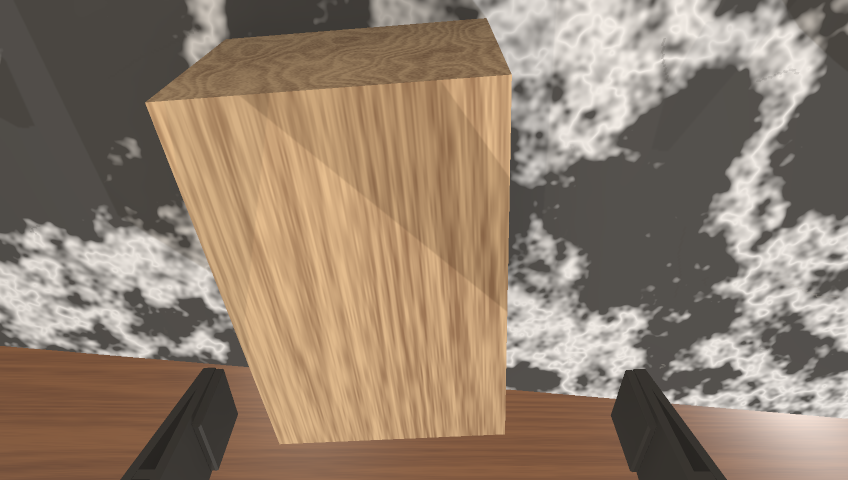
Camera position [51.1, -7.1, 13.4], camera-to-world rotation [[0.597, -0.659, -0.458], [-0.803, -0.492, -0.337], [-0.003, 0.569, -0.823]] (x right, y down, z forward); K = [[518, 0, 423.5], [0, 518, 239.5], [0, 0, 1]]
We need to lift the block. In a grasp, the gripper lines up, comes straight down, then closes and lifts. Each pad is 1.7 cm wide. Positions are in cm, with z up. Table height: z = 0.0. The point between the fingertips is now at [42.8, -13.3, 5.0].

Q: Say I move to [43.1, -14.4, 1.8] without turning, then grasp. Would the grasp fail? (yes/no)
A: yes

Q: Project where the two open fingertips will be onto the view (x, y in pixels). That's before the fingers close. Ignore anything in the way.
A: [305, 314] and [620, 315]

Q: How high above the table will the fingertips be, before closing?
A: 1.8 cm
